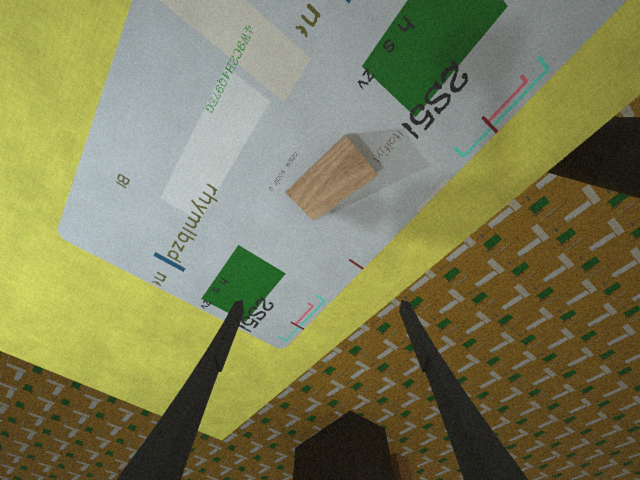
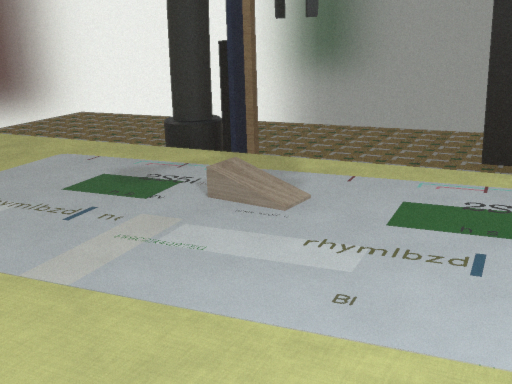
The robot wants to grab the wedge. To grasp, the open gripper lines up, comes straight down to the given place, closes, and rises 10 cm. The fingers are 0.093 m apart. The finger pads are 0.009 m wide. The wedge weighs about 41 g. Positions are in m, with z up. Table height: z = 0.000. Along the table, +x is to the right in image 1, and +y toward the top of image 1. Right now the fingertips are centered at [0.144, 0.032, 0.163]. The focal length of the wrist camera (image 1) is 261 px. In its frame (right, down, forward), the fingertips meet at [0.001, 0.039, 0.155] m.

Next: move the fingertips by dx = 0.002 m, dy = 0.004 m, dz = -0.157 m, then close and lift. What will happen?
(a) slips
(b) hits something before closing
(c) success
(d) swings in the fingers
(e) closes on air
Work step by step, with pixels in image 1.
Open fingertips: [282, 209] and [364, 208]
Their height above the table: 0.006 m
Way in: clear.
The fingers overlap it by 0.006 m from their tips.
They meet a corner or a slope.
That's too steep for friction to hold.
Answer: a
